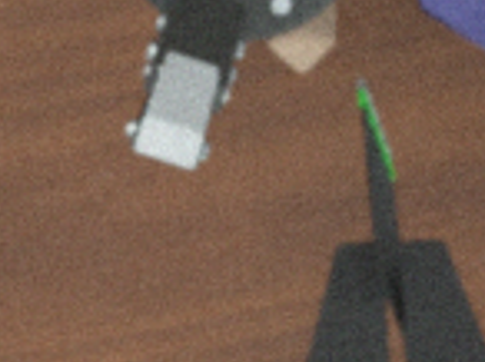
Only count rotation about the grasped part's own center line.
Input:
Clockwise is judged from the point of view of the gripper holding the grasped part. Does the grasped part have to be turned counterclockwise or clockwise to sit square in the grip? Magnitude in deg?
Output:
17 deg clockwise
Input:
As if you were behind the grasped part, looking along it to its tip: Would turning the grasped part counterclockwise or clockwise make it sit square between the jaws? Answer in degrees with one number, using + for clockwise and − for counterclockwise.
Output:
17
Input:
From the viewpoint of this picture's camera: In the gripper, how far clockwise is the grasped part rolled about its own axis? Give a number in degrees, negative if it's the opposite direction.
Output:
-17
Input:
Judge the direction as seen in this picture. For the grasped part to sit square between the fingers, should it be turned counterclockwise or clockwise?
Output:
clockwise
